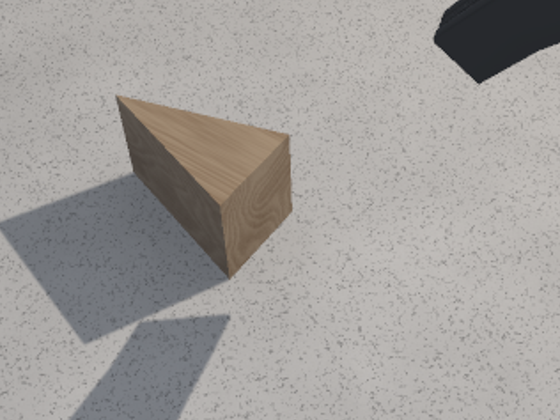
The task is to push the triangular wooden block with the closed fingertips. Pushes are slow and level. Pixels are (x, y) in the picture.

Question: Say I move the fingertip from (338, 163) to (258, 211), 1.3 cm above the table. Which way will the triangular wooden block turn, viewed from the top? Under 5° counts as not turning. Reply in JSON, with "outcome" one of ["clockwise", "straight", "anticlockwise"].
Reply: {"outcome": "clockwise"}

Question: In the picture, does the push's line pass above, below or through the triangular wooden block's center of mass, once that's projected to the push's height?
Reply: Below it

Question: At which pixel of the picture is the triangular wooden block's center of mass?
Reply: (212, 183)

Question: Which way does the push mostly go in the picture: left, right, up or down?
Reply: left
